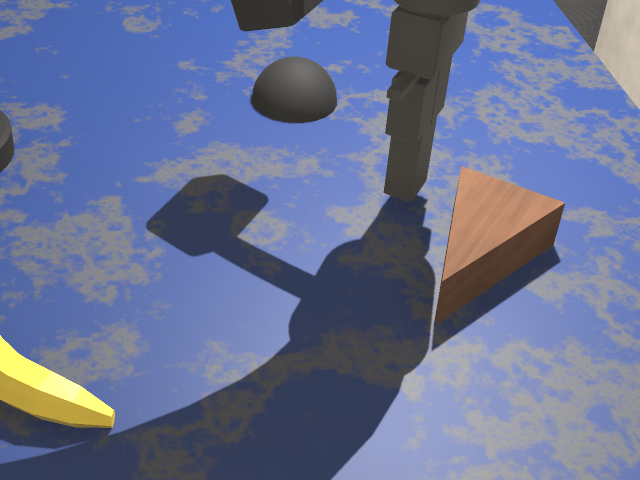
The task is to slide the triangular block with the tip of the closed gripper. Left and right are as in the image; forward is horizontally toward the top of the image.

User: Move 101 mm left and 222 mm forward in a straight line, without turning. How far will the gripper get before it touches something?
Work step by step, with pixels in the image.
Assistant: Path of the gripper's tip: (404, 188) to (266, 26)
Height above the table: 9 mm to 9 mm
After 105 mm, a finger hits the dome at (331, 98).
Answer: About 105 mm
